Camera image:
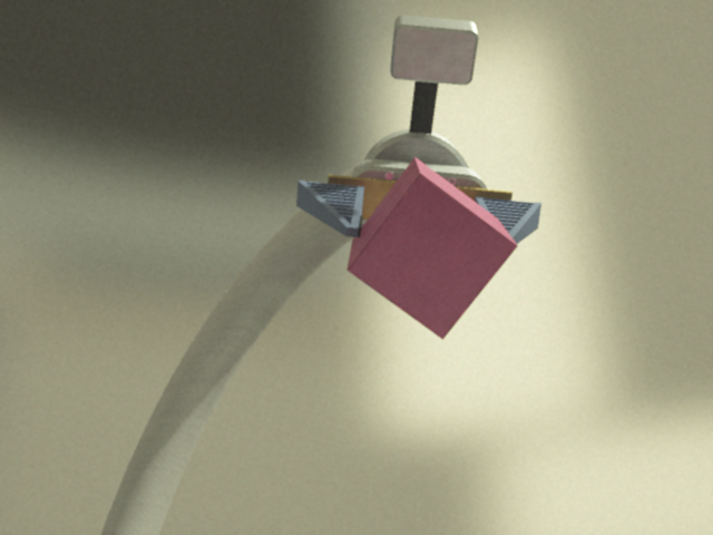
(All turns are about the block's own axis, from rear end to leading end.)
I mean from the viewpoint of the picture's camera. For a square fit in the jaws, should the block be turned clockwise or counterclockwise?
counterclockwise

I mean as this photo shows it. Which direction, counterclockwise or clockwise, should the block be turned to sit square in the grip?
counterclockwise
